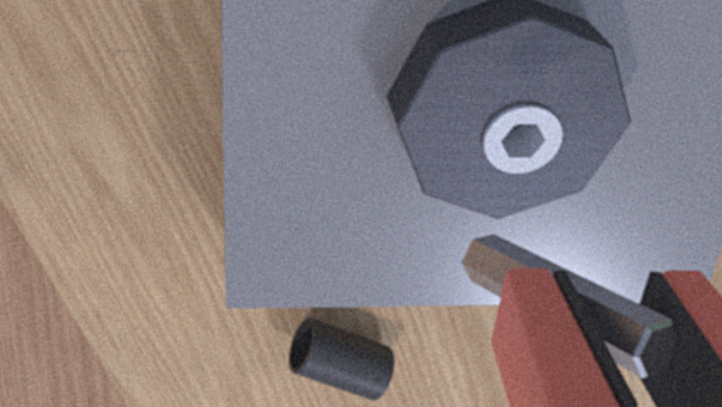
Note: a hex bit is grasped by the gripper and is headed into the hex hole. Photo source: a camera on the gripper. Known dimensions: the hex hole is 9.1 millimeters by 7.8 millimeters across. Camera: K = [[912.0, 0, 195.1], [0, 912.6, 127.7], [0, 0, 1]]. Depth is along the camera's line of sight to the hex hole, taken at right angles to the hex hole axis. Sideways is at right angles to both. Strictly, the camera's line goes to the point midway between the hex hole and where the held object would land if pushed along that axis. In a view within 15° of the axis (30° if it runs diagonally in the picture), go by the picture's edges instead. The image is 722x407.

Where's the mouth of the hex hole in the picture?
(523, 141)
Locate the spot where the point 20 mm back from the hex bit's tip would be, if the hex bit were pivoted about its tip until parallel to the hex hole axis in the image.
(515, 339)
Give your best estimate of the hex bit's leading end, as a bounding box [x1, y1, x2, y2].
[463, 236, 496, 276]
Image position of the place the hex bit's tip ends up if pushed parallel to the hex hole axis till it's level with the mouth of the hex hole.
(432, 142)
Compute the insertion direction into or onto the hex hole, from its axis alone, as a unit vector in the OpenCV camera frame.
[0.01, -0.49, 0.87]
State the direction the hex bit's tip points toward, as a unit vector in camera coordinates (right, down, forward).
[-0.41, -0.24, 0.88]
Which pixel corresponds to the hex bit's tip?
(480, 256)
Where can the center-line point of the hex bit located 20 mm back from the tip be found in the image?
(573, 305)
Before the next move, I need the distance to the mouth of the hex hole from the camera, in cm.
19.5 cm
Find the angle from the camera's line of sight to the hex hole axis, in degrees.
35
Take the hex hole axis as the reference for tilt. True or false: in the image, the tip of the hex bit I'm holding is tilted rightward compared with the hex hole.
False
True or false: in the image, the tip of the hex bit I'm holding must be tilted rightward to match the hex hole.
True
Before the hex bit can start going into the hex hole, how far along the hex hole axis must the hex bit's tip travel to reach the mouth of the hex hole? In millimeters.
37.2 mm
